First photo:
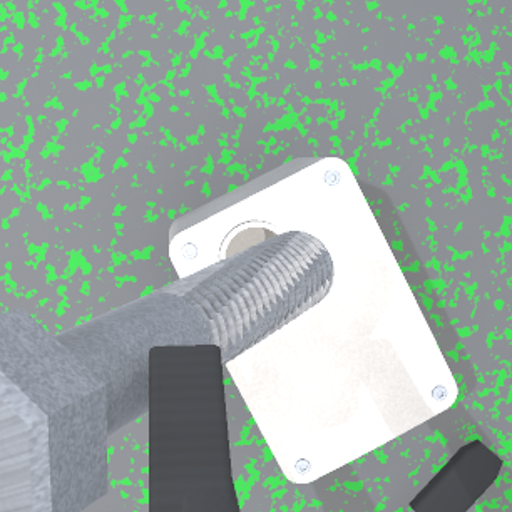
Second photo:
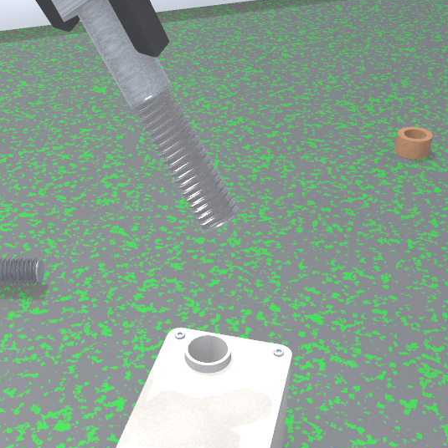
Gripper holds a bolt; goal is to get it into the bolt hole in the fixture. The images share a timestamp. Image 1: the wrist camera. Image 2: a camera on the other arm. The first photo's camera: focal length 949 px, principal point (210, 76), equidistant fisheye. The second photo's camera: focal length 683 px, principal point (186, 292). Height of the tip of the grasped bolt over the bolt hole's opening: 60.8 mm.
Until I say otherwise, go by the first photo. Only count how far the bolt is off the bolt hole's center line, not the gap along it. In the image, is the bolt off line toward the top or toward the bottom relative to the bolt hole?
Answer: Toward the top
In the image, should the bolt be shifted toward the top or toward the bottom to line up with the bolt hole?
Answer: Toward the bottom
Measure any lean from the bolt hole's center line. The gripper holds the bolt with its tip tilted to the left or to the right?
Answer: The tip is tilted to the right.
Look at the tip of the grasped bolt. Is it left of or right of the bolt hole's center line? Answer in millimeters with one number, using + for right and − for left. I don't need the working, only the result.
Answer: 2.9
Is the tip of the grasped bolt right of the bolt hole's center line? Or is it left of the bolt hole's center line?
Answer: right
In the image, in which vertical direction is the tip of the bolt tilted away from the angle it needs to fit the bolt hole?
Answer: Up
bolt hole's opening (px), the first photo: (256, 257)
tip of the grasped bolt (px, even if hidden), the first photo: (298, 268)
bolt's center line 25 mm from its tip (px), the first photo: (240, 300)
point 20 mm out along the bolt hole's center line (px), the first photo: (263, 266)
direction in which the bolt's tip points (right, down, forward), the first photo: [0.49, -0.05, 0.87]
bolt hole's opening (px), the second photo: (207, 348)
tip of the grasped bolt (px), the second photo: (221, 221)
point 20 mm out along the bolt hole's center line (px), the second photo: (207, 311)
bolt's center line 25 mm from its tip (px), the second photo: (186, 159)
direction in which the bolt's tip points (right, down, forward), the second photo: [0.49, 0.81, 0.31]
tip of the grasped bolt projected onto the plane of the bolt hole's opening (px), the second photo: (220, 346)
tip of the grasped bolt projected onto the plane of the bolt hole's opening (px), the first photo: (267, 241)
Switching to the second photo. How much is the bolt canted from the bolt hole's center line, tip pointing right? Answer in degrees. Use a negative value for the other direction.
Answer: 28
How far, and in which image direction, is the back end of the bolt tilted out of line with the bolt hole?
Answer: 28° to the left
